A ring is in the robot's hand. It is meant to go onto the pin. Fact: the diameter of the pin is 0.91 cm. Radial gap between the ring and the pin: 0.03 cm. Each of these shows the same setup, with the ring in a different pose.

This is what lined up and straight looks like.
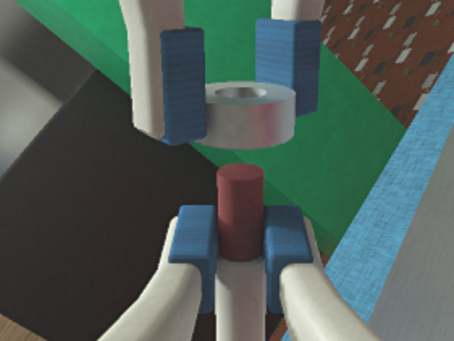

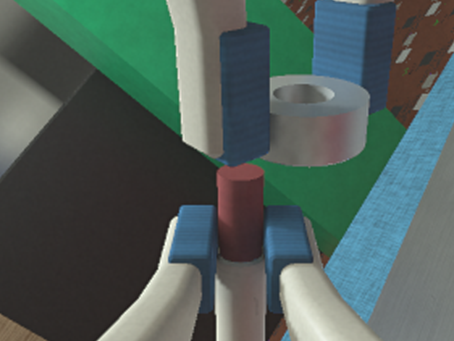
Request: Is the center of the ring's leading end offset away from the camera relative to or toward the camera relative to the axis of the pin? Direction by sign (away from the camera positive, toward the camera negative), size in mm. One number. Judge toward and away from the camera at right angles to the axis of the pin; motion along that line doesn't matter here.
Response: -12
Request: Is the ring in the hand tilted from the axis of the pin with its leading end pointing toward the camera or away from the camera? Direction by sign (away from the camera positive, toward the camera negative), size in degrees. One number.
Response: 6
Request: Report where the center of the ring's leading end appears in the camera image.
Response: (301, 139)
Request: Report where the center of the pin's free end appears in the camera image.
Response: (240, 171)
